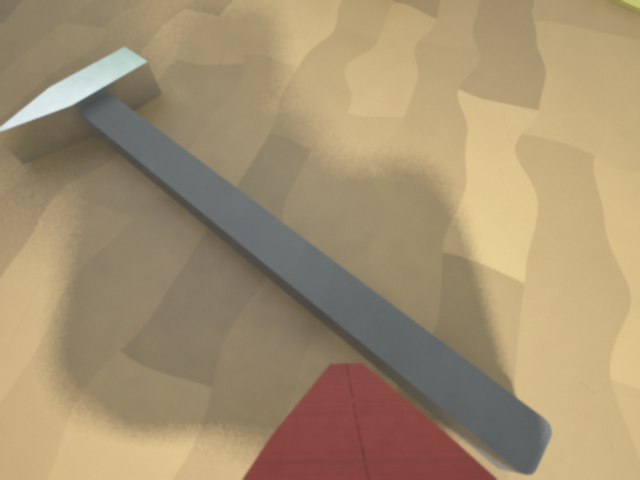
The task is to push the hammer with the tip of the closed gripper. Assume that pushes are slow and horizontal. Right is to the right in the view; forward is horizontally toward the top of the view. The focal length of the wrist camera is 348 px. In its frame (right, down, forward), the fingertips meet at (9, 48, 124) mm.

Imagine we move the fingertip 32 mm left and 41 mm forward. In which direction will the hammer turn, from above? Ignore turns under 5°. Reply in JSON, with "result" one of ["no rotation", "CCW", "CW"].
{"result": "no rotation"}

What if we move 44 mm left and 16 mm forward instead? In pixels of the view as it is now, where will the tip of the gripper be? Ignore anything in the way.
(228, 329)
